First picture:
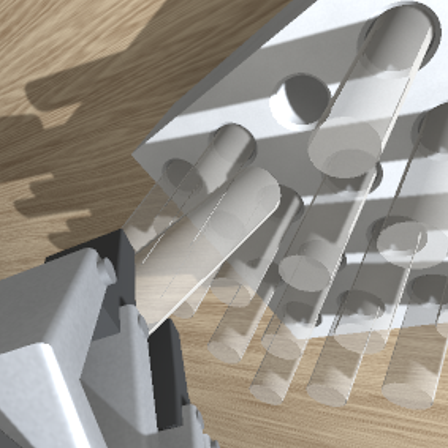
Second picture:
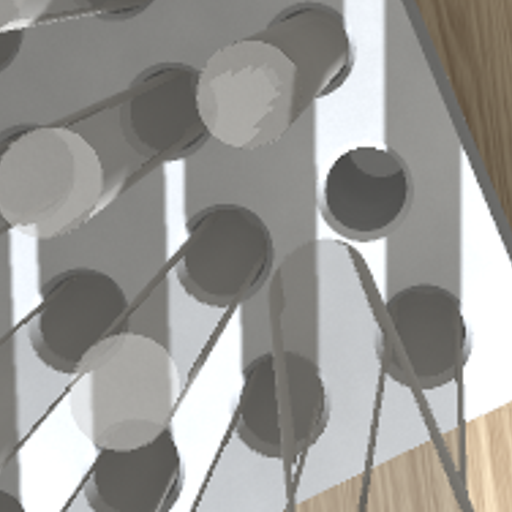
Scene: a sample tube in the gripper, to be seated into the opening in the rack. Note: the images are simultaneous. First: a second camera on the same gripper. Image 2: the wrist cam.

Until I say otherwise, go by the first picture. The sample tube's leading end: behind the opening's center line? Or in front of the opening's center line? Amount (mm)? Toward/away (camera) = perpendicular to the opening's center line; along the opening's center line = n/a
0.9 mm behind

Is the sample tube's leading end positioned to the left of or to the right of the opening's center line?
right

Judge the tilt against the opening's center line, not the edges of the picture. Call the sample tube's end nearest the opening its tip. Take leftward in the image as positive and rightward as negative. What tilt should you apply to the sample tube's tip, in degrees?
10°

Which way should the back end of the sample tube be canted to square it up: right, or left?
It should be canted right.

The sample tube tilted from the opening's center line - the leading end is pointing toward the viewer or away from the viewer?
away
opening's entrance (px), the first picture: [300, 103]
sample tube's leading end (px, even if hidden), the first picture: [255, 192]
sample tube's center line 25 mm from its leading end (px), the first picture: [223, 220]
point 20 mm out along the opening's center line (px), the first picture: [283, 129]
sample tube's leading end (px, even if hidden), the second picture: [320, 291]
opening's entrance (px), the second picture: [365, 191]
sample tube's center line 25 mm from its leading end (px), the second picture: [335, 350]
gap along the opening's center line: 57.6 mm
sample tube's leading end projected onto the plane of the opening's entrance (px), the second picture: [354, 198]
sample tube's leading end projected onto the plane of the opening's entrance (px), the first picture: [305, 108]
